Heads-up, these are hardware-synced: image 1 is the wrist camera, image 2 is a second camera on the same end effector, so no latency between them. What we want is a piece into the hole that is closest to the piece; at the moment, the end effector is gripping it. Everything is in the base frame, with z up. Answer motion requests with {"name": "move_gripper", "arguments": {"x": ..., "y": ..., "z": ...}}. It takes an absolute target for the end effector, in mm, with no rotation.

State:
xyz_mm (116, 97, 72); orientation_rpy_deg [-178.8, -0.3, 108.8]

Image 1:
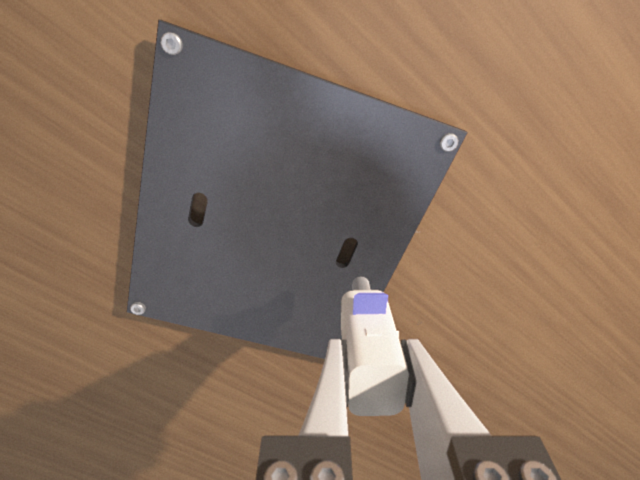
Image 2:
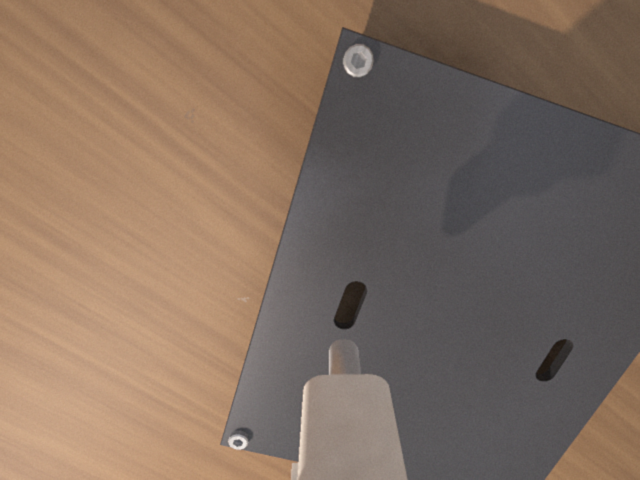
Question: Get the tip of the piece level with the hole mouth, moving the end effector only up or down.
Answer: {"name": "move_gripper", "arguments": {"x": 116, "y": 97, "z": 45}}

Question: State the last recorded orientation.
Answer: [-178.8, -0.3, 108.8]
